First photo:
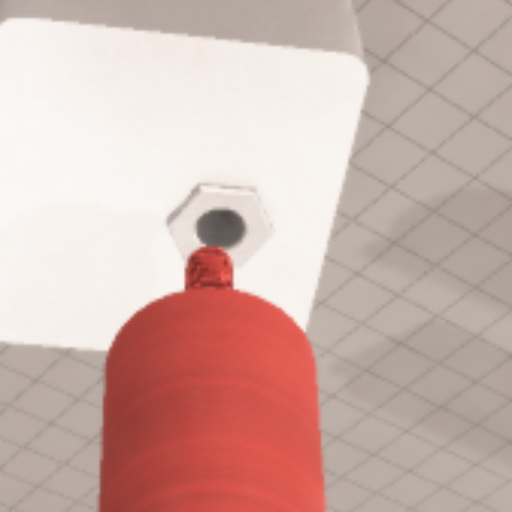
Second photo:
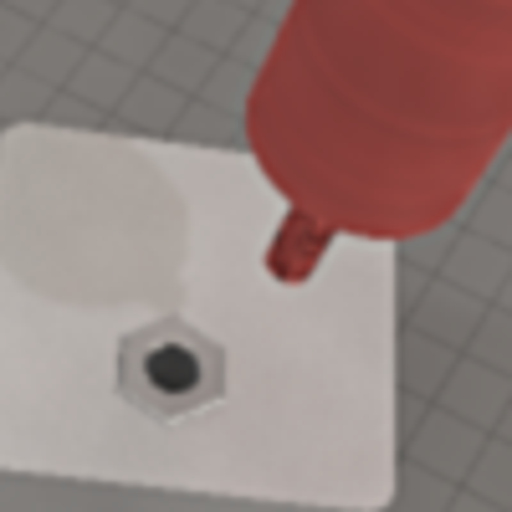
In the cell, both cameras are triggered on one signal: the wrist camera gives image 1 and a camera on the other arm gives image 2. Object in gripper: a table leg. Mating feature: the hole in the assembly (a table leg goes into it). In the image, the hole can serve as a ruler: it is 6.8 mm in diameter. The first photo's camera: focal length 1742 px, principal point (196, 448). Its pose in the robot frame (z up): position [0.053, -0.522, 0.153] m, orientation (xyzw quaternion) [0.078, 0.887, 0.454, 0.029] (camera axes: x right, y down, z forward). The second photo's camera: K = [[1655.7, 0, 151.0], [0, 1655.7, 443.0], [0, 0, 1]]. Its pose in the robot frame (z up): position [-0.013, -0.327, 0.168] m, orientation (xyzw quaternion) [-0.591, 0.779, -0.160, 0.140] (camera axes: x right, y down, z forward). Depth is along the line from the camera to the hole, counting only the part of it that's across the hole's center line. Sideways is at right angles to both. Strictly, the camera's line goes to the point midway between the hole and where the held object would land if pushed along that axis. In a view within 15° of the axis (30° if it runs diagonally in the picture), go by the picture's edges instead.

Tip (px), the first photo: (209, 265)
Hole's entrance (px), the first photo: (220, 230)
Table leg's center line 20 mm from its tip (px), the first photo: (210, 360)
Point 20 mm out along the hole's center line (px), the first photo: (229, 324)
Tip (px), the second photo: (287, 264)
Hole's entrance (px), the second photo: (173, 367)
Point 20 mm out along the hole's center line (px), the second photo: (203, 287)
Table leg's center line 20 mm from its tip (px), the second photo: (349, 157)
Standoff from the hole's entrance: 20.4 mm
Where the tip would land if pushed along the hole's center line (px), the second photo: (249, 346)
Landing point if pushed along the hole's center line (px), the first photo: (201, 170)

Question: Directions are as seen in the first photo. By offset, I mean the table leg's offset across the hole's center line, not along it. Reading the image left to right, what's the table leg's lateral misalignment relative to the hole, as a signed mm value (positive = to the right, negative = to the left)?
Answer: -1.8 mm

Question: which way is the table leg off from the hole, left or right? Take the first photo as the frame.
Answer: left

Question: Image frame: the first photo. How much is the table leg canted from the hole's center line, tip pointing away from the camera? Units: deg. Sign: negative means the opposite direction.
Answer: 5

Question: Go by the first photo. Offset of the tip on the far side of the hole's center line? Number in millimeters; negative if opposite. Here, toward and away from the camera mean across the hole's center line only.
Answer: -10.0

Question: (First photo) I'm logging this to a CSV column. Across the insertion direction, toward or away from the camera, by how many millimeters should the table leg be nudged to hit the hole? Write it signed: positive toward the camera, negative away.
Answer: -10.0

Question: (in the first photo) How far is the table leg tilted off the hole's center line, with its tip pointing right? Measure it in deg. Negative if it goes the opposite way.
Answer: 2

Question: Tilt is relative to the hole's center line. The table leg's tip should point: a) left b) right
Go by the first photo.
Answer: a

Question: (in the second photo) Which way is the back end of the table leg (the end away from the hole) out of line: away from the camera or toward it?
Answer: Away from the camera

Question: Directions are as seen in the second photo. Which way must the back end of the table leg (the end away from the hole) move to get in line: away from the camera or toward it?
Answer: Toward it

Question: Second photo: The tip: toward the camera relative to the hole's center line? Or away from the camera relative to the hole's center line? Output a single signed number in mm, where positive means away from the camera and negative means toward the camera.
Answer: 6.7

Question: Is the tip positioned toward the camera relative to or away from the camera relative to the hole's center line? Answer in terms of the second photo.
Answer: Away
